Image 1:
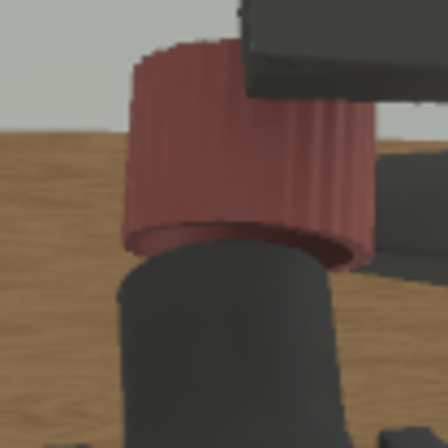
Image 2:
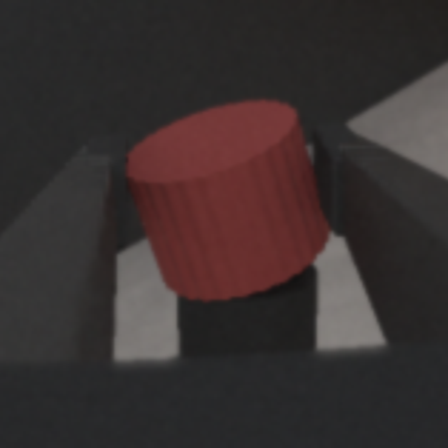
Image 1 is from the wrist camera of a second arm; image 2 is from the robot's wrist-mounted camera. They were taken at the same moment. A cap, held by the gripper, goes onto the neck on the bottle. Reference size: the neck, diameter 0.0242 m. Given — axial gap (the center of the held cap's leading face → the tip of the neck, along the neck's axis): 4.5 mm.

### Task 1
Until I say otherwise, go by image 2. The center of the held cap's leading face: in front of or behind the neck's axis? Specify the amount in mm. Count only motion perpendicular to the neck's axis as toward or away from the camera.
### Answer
3.0 mm in front
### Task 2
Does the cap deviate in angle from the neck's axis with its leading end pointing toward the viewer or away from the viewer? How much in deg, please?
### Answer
7° away
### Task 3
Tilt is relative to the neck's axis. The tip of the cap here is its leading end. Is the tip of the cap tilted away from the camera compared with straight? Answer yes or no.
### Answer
yes
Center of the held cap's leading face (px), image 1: (246, 250)
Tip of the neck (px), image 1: (223, 286)
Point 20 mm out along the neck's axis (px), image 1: (210, 138)
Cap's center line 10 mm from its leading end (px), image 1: (250, 167)
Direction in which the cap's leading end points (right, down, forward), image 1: [-0.07, 0.99, -0.13]
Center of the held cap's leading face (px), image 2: (245, 252)
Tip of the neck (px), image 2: (246, 270)
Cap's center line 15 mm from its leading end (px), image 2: (219, 172)
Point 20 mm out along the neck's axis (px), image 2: (244, 156)
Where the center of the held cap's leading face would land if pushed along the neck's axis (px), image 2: (246, 277)
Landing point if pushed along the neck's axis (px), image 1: (249, 285)
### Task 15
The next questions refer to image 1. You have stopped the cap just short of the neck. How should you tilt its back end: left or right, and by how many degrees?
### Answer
Left, 8°
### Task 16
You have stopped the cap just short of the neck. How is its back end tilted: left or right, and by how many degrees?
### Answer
Right, 8°
